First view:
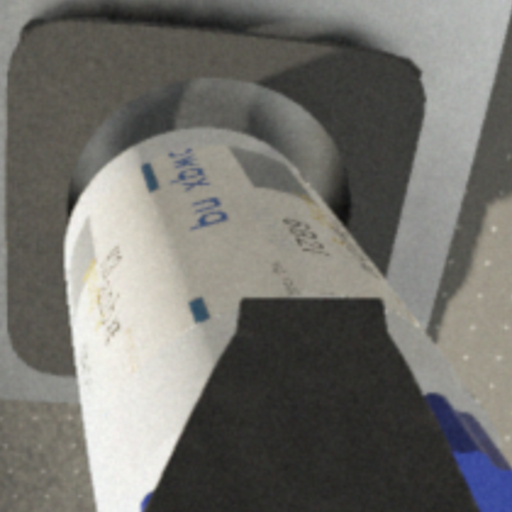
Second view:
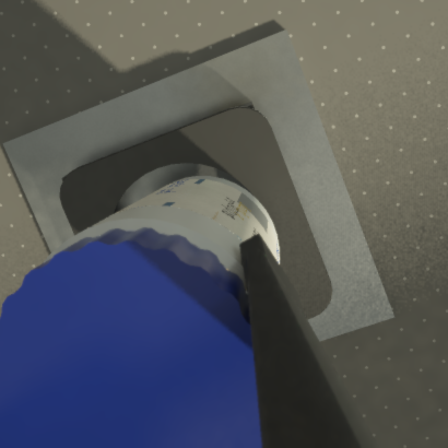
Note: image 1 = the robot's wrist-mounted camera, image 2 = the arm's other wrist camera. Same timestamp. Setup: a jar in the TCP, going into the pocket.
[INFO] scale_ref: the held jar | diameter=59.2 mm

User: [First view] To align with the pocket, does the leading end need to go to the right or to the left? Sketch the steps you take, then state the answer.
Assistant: Leading end at [193, 247], pocket at [210, 216]
Gap along the axis ≈ 4.8 mm
Pushed straight in, it lands at [193, 238]
Its miss has a component of 17.3 px to the left
Scale that way ≈ 4.28 px/mm
Offset = 17.3 / 4.28 = 4.0 mm
=> Right
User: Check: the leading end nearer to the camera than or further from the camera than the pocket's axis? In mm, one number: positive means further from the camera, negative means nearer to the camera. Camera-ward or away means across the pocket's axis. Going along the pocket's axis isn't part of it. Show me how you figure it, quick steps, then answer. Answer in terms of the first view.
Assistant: The first view: leading end at [193, 247], pocket at [210, 216]
The second view: leading end at [204, 249], pocket at [188, 242]
Let g be the gap along the axis, d the offset away from the first view's camera, and s the offset to the right in the first view
s ≈ -4.0 mm
In the first view it looks 6.9 mm out along the axis: 0.42 g + 0.91 d + 0.02 s = 6.9
In the second view it looks 1.1 mm out along the axis: 0.38 g - 0.63 d - 0.68 s = 1.1
Solving: g = 4.8 mm, d = 5.5 mm
=> +5.5
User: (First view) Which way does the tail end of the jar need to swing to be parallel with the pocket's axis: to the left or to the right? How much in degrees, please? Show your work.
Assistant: Leading end at [193, 247]
30 mm back along its center line: [220, 312]
If it were straight, that would be at [195, 315]
The difference has a component of 25.1 px to the right
At about 5.01 px/mm, that's 25.1 / 5.01 = 5.0 mm
Its tail end leans asin(5.0 / 30) = 10° that way, so its leading end points to the left
=> 10 degrees left
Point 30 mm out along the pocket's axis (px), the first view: [214, 278]
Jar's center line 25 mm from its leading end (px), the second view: [194, 266]
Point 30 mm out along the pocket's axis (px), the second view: [180, 274]
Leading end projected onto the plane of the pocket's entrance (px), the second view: [204, 244]
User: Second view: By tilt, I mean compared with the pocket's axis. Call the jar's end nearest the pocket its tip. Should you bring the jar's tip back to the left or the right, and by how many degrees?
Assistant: The left, 6°
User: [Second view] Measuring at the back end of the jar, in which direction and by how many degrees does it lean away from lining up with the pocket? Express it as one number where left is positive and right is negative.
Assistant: +6°
